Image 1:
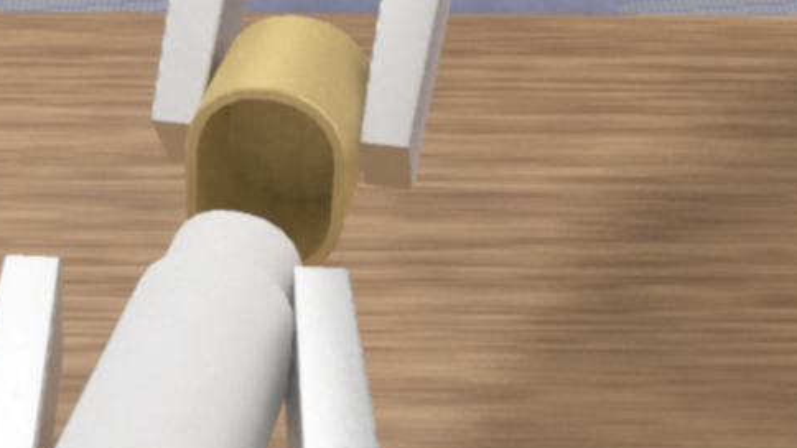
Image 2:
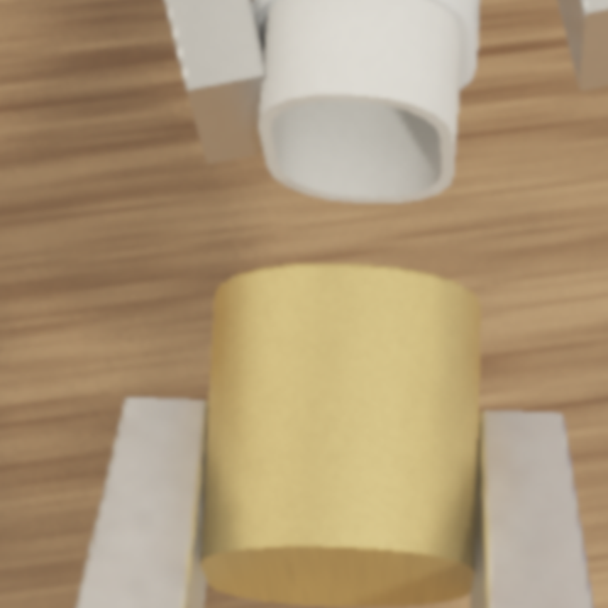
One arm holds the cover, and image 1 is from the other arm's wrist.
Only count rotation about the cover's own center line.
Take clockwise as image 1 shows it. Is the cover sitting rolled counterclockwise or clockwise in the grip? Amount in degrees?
clockwise, 1.7 degrees
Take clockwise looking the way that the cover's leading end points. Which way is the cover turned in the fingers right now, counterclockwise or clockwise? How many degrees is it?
counterclockwise, 1.7 degrees
